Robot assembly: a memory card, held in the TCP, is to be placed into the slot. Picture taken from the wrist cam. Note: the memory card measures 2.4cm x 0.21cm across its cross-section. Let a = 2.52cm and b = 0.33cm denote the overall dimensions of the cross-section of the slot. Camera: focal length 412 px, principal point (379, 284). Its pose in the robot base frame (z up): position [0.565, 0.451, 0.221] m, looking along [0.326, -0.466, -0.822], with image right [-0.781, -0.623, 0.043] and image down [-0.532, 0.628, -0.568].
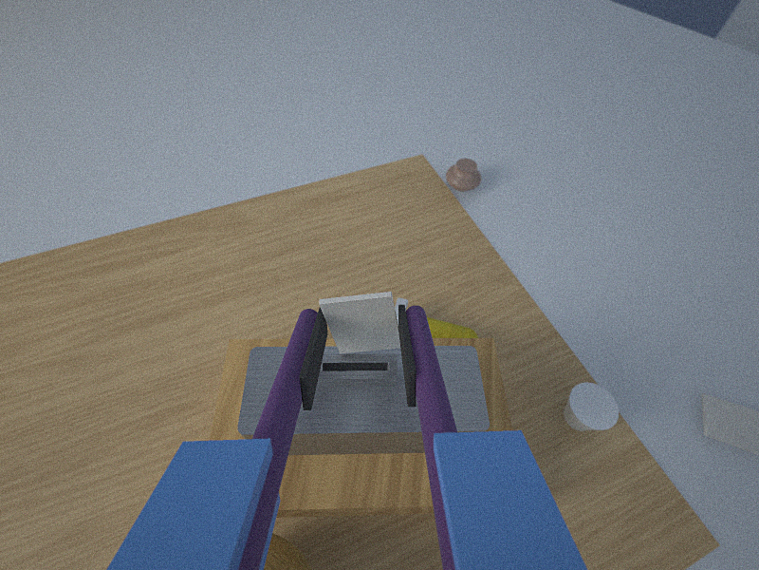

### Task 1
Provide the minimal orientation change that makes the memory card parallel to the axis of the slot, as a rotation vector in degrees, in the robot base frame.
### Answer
[2, -12, 0]

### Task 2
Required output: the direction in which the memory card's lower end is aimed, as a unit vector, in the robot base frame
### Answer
[-0.20, -0.04, -0.98]

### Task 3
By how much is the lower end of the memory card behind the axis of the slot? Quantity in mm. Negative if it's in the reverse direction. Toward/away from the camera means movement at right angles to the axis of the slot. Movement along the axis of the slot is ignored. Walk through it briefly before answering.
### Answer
Lower end at (370, 348), slot at (355, 366)
Gap along the axis ≈ 3.8 mm
Pushed straight in, it lands at (370, 352)
Its miss has a component of 13.6 px away from the viewer
Scale that way ≈ 2.39 px/mm
Offset = 13.6 / 2.39 = 5.7 mm
So: 5.7

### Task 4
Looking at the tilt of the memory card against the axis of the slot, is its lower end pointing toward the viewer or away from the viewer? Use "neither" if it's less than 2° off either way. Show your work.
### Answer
Lower end at (370, 348)
30 mm back along its center line: (356, 301)
If it were straight, that would be at (373, 307)
The difference has a component of 7.3 px away from the viewer
At about 2.6 px/mm, that's 7.3 / 2.6 = 2.8 mm
Its top leans asin(2.8 / 30) = 5° that way, so its lower end points toward the viewer
So: Toward

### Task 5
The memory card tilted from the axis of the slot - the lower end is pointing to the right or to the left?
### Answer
Right

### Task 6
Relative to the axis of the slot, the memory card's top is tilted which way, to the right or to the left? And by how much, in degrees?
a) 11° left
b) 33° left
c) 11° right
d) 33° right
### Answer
a

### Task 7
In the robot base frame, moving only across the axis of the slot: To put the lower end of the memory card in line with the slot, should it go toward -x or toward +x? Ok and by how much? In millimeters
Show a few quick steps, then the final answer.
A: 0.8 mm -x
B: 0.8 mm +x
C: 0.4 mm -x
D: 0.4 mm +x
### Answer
Move to the right ≈ -5.6 mm, along [-0.78, -0.62, 0.00]
Move away from the viewer ≈ -5.7 mm, along [0.62, -0.78, 0.00]
x: -5.6 × -0.78 + -5.7 × 0.62 = 0.8 mm
So: B

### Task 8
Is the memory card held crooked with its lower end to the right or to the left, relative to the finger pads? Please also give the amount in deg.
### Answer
7° right

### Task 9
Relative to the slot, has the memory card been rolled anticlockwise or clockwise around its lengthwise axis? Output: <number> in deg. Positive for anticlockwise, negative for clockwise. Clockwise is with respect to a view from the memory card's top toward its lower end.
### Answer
0

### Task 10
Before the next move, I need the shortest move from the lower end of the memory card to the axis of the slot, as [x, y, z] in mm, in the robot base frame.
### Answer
[0.9, 8.0, 0.0]

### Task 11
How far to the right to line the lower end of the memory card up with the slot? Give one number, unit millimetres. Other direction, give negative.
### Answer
-5.6

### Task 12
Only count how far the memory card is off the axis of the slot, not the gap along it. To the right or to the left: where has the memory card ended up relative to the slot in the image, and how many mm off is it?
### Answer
To the right, 5.6 mm

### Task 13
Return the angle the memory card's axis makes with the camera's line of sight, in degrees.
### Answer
33

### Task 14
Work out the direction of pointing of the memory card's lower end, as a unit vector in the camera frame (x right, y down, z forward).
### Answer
[0.14, 0.64, 0.76]
